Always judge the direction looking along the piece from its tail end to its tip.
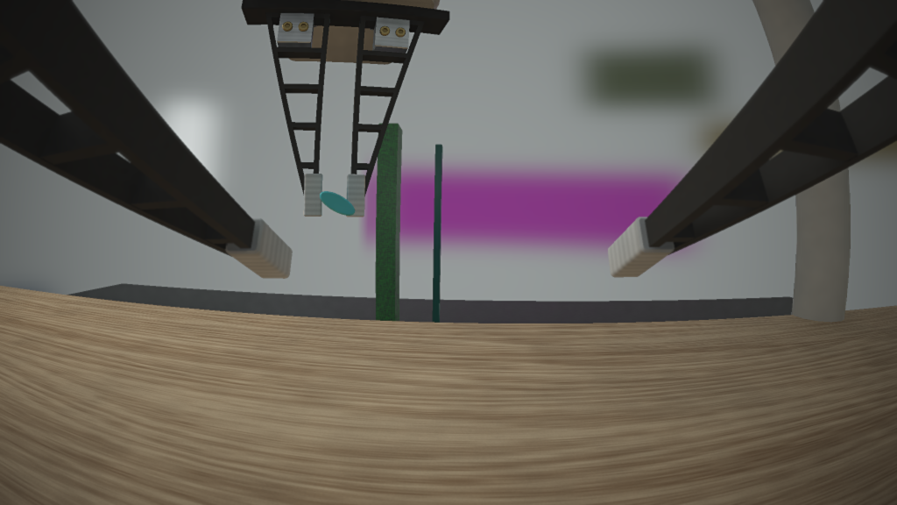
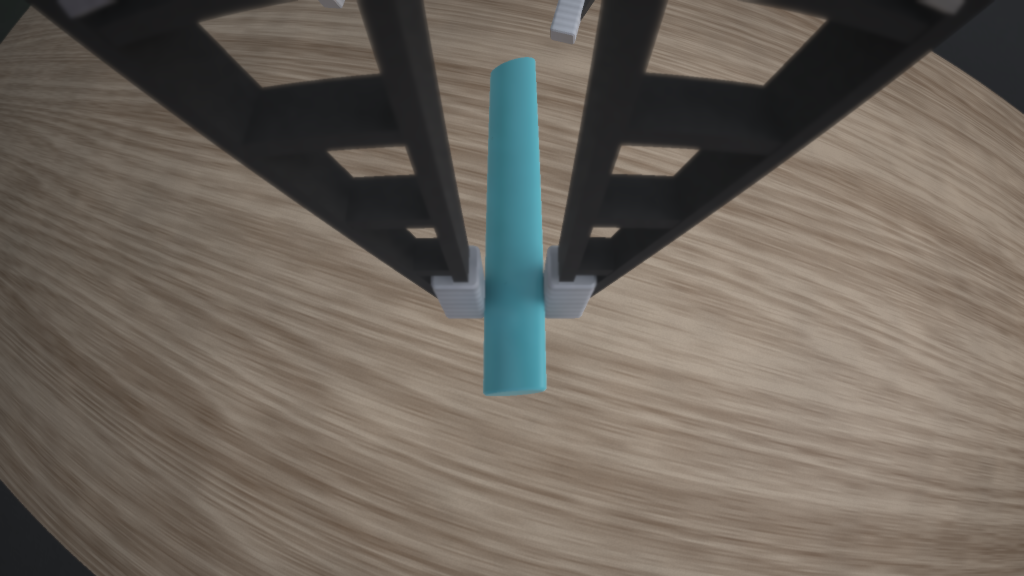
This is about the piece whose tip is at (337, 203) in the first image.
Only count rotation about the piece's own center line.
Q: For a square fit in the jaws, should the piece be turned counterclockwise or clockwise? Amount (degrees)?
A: Clockwise, 28 deg
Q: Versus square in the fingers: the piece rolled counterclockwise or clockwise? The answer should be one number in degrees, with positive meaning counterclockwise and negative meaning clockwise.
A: 28
